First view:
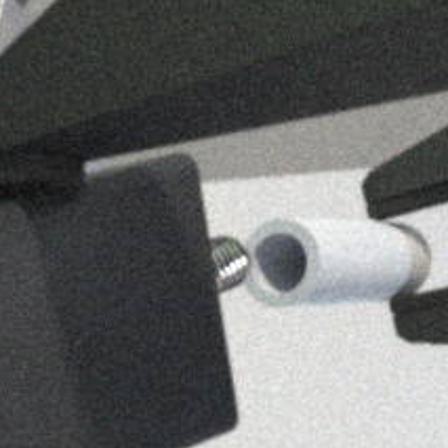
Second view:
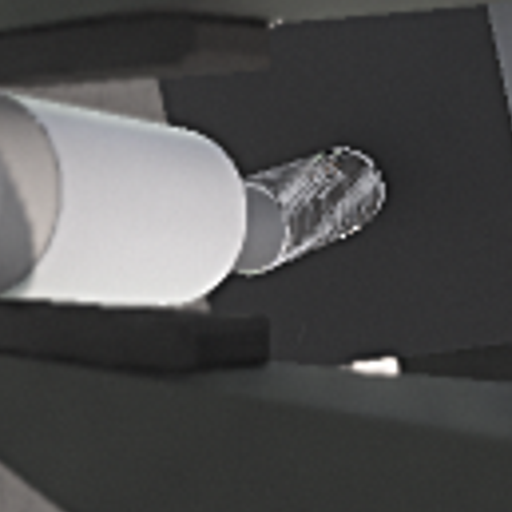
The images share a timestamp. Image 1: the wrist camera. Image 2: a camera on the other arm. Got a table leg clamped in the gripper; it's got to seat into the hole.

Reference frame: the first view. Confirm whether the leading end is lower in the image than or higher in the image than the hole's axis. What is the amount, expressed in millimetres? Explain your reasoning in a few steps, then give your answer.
Leading end at (228, 261), hole at (278, 263)
Gap along the axis ≈ 9.4 mm
Pushed straight in, it lands at (280, 260)
Its miss has a component of 3.1 px up in the image
Scale that way ≈ 8.88 px/mm
Offset = 3.1 / 8.88 = 0.3 mm
So: Higher, 0.3 mm
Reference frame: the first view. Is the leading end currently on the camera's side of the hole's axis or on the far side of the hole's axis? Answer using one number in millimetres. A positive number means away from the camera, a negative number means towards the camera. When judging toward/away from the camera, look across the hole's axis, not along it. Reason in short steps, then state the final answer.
The first view: leading end at (228, 261), hole at (278, 263)
The second view: leading end at (244, 228), hole at (166, 216)
Let g be the gap along the axis, d the offset away from the first view's camera, and s the offset downward in the first view
s ≈ -0.4 mm
In the first view it looks 5.0 mm out along the axis: 0.55 g + 0.84 d = 5.0
In the second view it looks 4.8 mm out along the axis: 0.48 g - 0.83 d - 0.29 s = 4.8
Solving: g = 9.4 mm, d = -0.2 mm
So: -0.2
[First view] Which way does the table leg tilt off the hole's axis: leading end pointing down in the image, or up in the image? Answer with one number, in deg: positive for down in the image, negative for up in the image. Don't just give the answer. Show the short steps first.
Leading end at (228, 261)
30 mm back along its center line: (22, 332)
If it were straight, that would be at (18, 263)
The difference has a component of 69.1 px down in the image
At about 11.21 px/mm, that's 69.1 / 11.21 = 6.2 mm
Its back end leans asin(6.2 / 30) = 12° that way, so its leading end points up in the image
So: -12
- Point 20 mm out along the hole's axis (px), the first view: (161, 265)
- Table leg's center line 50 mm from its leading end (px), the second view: (468, 140)
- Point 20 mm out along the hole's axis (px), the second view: (309, 231)
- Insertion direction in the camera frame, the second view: [-0.56, -0.05, -0.83]
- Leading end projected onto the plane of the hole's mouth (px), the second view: (171, 221)
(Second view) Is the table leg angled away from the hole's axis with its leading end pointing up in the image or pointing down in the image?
Down
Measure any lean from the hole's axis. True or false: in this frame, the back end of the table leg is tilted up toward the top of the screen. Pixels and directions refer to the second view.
True
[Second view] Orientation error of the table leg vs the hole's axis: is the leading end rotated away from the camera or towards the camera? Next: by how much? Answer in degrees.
Towards, 4°
